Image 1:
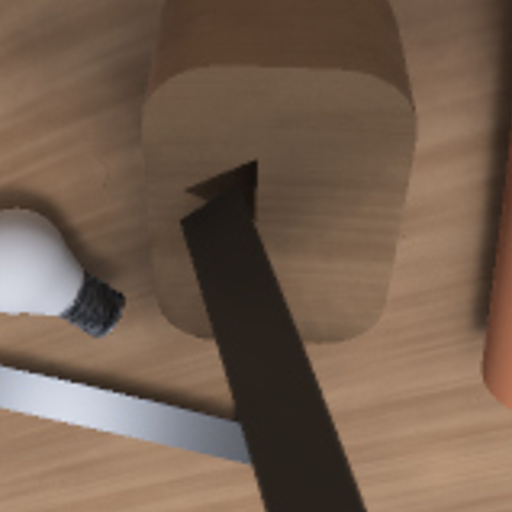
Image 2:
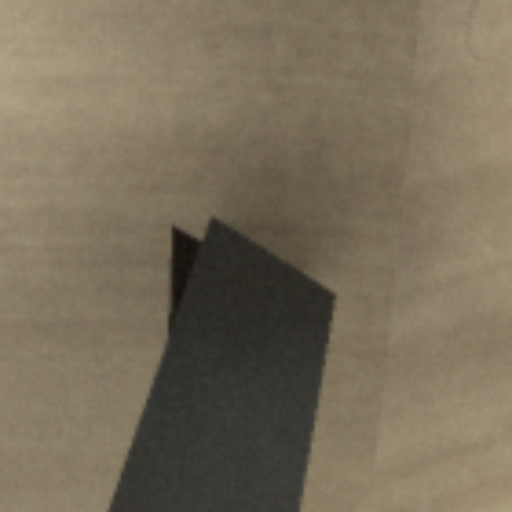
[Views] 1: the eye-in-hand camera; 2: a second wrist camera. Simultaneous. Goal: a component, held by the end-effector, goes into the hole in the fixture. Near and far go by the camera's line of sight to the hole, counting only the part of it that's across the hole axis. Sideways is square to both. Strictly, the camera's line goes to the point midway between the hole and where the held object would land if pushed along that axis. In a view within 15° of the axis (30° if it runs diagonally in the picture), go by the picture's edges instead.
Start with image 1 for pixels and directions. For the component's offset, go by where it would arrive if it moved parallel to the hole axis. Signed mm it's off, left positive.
2 mm
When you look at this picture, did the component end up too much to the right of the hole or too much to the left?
left
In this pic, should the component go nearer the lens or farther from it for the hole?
Nearer
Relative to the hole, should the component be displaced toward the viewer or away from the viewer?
Toward the viewer
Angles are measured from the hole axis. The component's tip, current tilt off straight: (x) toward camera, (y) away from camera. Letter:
y
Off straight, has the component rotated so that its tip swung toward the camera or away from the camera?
Away from the camera
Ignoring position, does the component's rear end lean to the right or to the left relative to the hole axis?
right
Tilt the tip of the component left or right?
Right
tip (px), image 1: (219, 215)
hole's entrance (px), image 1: (231, 190)
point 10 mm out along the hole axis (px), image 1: (230, 232)
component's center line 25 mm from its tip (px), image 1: (252, 306)
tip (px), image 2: (251, 284)
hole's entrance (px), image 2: (220, 307)
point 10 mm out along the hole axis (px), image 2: (234, 347)
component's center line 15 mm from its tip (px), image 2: (227, 374)
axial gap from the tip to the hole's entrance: 0.3 cm
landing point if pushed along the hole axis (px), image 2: (247, 274)
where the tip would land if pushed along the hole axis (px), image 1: (219, 203)
